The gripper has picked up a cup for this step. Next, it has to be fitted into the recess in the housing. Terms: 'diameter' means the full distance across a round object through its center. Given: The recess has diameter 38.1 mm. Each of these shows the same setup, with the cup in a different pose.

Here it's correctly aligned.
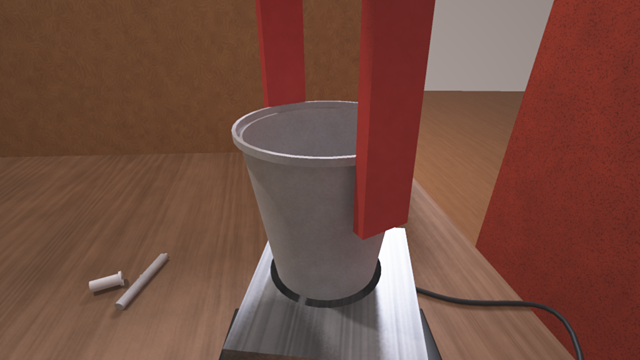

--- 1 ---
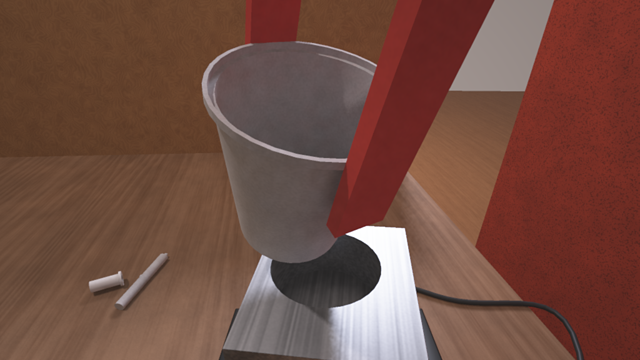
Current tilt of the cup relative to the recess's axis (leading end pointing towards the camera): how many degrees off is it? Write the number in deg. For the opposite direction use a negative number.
-19
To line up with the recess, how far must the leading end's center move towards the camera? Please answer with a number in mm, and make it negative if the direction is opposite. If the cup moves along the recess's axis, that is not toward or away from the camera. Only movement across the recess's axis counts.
5.6

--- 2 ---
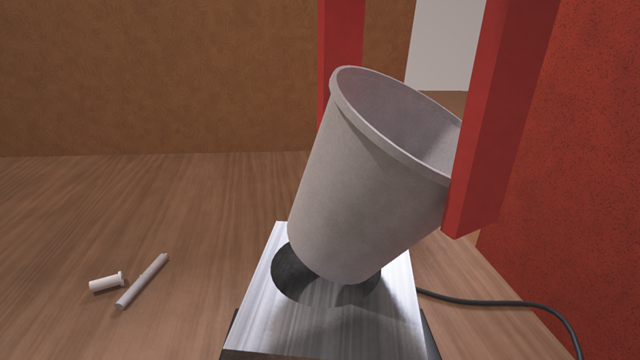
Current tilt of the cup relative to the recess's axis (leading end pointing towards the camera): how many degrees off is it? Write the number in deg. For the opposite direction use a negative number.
-10
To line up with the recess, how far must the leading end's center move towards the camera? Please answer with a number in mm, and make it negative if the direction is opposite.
1.4

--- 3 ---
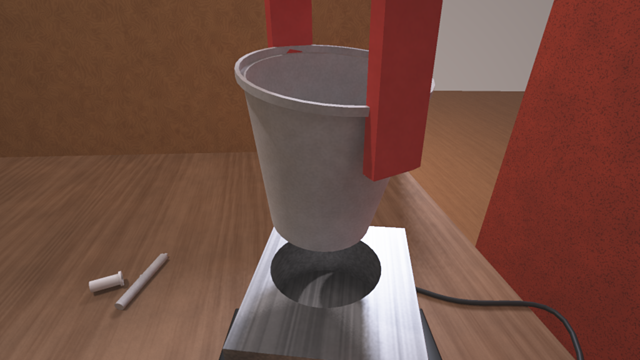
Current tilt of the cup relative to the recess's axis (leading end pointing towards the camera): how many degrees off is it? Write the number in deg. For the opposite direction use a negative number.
-8
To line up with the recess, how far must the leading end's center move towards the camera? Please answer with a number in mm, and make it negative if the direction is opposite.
6.9

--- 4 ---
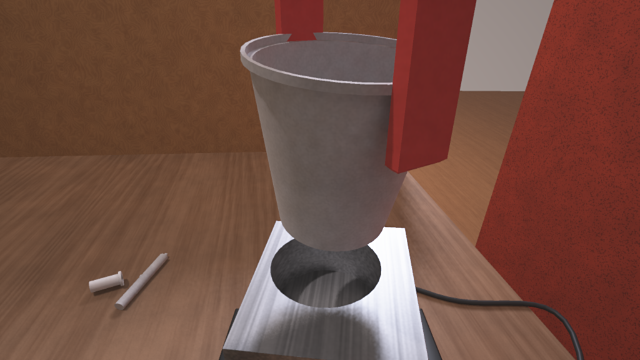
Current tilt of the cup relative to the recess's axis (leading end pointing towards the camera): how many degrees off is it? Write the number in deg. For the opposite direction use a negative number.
-6
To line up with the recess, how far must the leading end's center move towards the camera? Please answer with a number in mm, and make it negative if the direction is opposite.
1.2

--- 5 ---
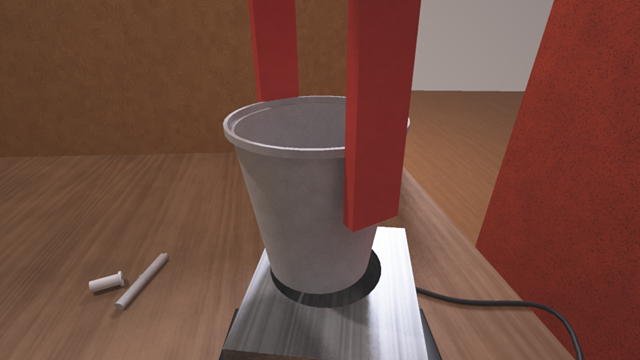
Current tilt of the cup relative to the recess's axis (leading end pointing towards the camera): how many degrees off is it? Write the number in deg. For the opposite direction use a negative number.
0
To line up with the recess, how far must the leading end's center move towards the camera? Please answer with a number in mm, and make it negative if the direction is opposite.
1.1

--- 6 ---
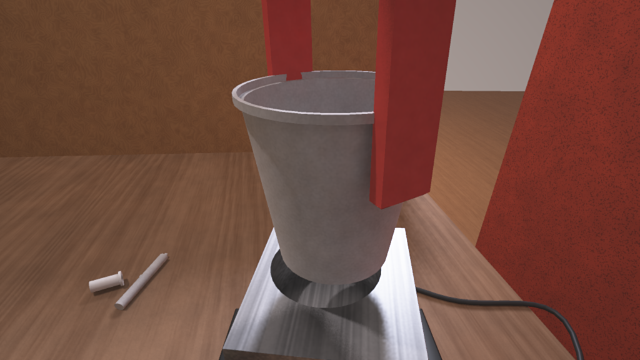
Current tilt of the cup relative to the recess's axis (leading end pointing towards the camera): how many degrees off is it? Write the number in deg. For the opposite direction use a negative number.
0
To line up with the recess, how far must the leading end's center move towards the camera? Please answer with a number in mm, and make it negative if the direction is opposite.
-4.6

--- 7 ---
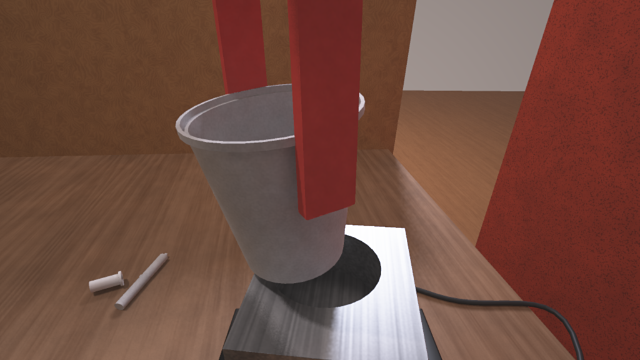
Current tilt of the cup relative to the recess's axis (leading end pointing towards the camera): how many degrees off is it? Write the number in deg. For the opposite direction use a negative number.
-2
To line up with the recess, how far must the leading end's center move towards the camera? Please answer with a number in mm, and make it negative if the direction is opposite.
3.5
